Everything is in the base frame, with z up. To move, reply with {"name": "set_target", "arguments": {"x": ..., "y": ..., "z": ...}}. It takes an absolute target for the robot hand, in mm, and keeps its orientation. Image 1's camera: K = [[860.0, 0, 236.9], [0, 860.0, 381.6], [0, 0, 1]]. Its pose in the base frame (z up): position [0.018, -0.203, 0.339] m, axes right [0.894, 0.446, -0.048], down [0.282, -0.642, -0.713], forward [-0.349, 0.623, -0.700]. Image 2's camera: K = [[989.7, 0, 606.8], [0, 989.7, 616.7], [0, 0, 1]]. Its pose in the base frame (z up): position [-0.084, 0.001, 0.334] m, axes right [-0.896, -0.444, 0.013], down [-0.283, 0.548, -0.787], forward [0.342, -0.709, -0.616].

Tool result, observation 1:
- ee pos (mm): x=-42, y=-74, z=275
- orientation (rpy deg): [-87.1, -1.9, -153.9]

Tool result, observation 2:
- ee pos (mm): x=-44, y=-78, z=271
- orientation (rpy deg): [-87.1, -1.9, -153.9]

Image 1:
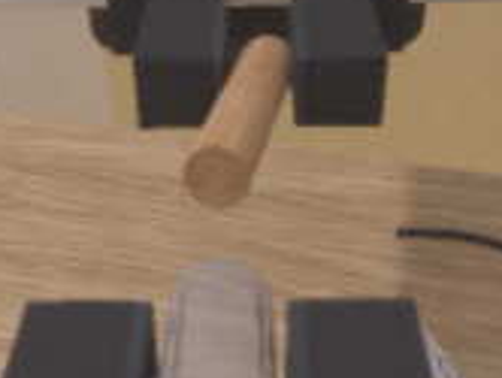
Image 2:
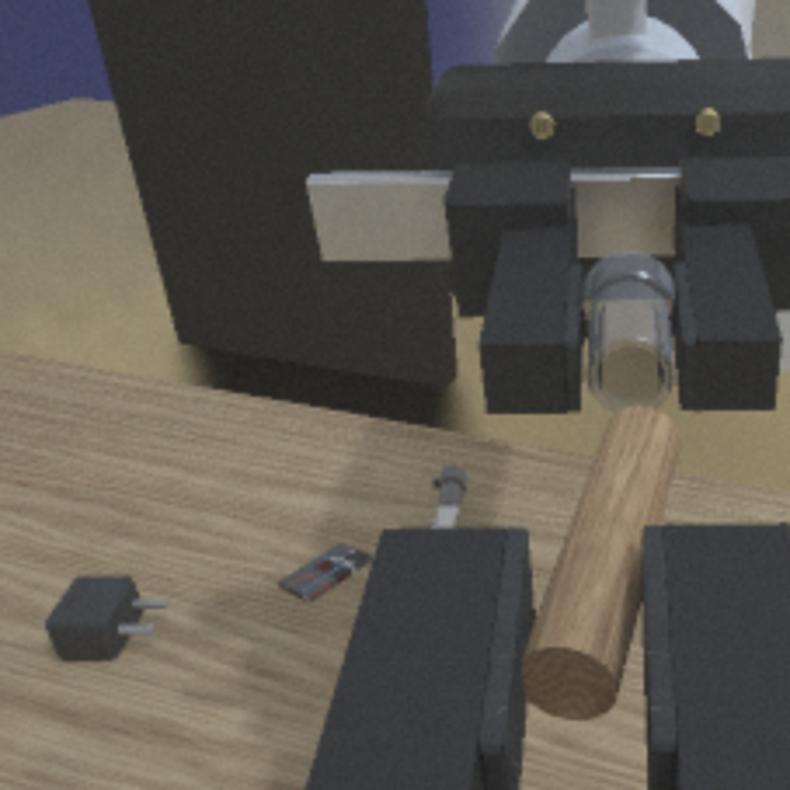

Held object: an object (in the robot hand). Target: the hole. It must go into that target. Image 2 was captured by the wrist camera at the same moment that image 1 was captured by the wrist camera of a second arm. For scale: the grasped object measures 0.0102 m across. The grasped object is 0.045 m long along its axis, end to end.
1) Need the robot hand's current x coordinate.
-44
